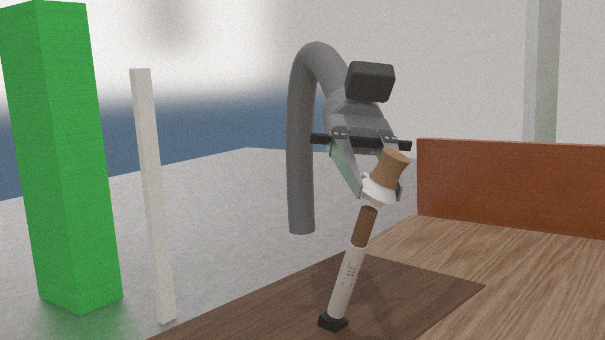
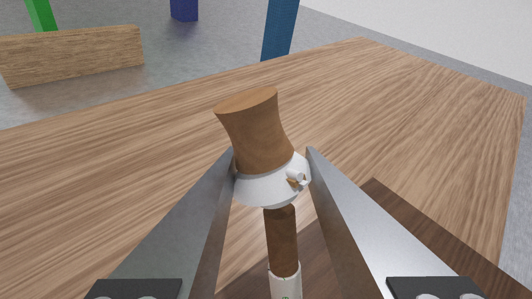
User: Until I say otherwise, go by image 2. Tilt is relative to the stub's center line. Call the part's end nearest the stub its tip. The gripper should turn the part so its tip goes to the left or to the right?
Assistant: So the tip goes to the left.

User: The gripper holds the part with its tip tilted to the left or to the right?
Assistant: The tip is tilted to the right.

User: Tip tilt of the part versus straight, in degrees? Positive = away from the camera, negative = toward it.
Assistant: +4.0°

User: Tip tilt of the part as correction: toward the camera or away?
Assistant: As correction, the tip should be tilted 4.0° toward the camera.
